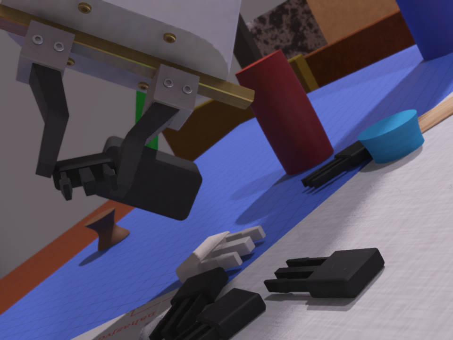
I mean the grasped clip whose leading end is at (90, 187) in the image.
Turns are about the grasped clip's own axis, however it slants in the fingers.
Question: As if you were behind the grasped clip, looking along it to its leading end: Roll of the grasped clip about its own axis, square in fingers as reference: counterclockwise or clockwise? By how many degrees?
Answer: 27° clockwise
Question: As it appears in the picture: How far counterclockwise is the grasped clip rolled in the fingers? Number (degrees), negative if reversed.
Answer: 27
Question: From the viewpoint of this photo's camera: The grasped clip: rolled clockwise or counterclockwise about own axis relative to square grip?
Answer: counterclockwise
